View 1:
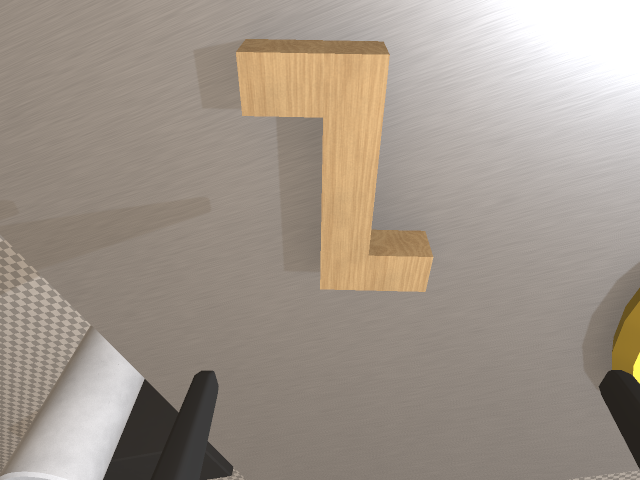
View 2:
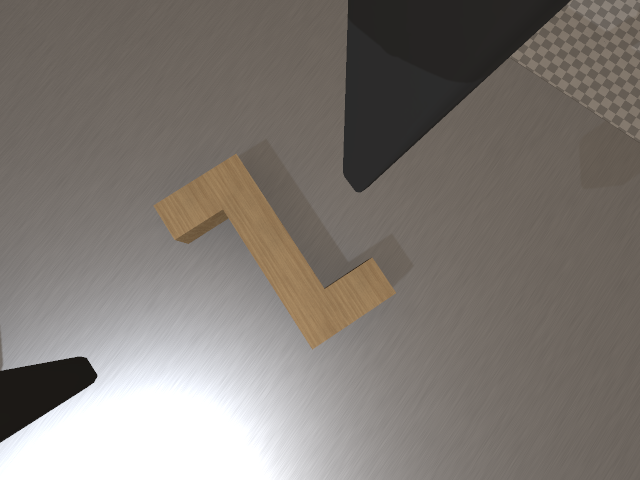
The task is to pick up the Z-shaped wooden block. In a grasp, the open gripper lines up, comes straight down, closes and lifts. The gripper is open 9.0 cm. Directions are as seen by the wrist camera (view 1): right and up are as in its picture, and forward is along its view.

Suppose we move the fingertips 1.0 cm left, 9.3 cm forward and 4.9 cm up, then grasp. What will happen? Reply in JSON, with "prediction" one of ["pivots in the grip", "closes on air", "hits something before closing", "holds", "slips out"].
{"prediction": "closes on air"}

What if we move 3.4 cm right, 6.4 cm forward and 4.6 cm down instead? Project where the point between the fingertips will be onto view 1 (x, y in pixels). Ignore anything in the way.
(459, 443)

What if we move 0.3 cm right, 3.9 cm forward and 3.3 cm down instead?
(390, 440)
